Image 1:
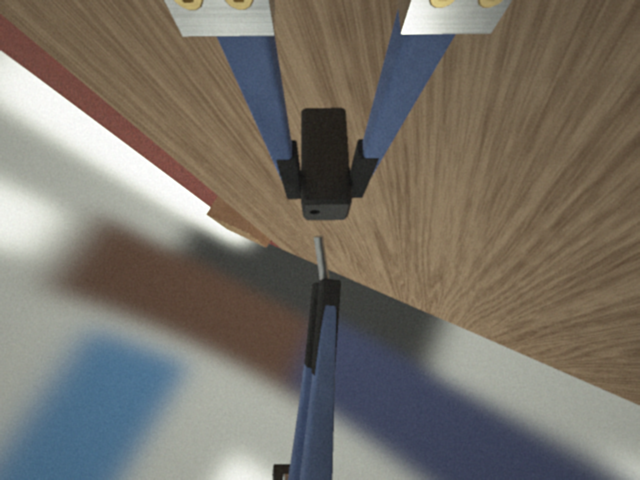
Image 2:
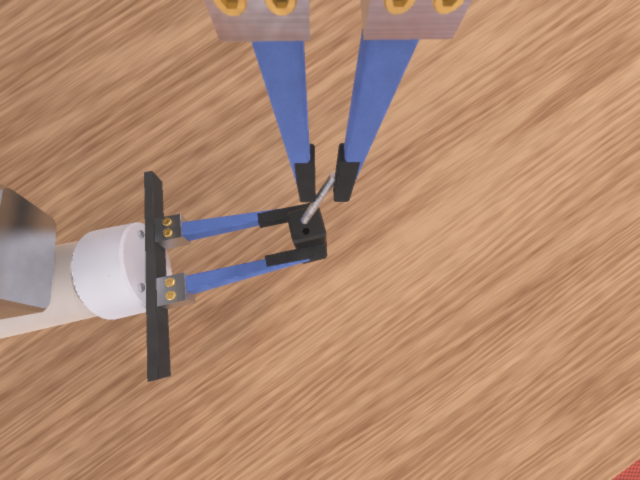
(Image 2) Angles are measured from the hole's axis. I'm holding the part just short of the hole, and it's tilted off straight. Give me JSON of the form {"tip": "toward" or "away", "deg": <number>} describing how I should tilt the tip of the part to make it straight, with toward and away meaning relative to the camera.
{"tip": "away", "deg": 8}

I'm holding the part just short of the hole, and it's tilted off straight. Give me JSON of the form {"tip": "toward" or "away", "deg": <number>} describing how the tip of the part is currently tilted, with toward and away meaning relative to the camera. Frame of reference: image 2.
{"tip": "toward", "deg": 8}

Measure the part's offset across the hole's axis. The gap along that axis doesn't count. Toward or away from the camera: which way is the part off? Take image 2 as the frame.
Away from the camera

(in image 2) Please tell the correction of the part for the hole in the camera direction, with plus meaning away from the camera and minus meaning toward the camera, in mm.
-1 mm

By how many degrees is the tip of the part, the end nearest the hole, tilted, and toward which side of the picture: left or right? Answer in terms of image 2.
30° to the left

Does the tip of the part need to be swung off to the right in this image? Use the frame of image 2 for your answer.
Yes.
